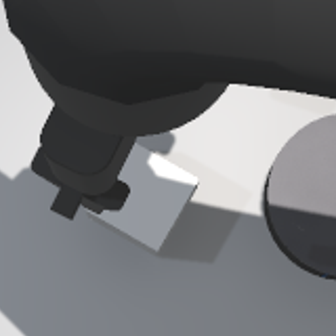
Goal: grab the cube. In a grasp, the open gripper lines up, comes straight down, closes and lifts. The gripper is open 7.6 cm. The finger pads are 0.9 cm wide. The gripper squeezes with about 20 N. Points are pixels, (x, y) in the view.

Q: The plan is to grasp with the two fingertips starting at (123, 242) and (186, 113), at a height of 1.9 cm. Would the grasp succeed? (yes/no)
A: yes
